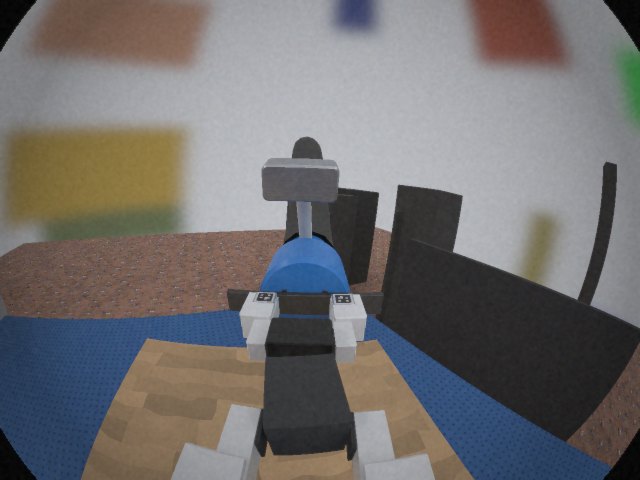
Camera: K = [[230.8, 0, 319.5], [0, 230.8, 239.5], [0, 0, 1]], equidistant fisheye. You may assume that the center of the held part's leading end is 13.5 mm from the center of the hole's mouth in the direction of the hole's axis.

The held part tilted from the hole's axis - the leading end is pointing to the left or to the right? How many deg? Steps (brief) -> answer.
Leading end at [300, 376]
30 mm back along its center line: [306, 425]
If it were straight, that would be at [298, 425]
The difference has a component of 8.5 px to the right
At about 2.36 px/mm, that's 8.5 / 2.36 = 3.6 mm
Its rear end leans asin(3.6 / 30) = 7° that way, so its leading end points to the left
Answer: 7 degrees left

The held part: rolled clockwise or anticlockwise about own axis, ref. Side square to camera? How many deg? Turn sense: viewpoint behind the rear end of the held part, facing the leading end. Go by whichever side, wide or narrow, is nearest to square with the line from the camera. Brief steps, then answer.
Across its leading end, its midline runs from [269, 377] to [331, 373]
Square to the camera, that would run from [270, 378] to [331, 373]
So it's rolled about 2° clockwise
Answer: 2 degrees clockwise

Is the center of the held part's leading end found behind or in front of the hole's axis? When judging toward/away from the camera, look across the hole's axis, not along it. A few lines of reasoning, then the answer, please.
Leading end at [300, 376], hole at [300, 366]
Gap along the axis ≈ 13.5 mm
Pushed straight in, it lands at [301, 358]
Its miss has a component of 8.3 px toward the viewer
Scale that way ≈ 1.14 px/mm
Offset = 8.3 / 1.14 = 7.3 mm
Answer: in front

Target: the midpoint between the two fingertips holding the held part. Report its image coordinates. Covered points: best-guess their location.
[307, 420]

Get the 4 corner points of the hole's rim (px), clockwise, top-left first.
[266, 343], [332, 345], [329, 384], [273, 382]

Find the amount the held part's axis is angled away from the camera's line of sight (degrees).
51

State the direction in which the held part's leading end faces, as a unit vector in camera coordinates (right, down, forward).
[-0.14, -0.29, 0.95]

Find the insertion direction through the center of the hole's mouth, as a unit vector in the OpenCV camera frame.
[-0.02, -0.29, 0.96]

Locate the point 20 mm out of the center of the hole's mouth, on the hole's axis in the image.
[298, 393]
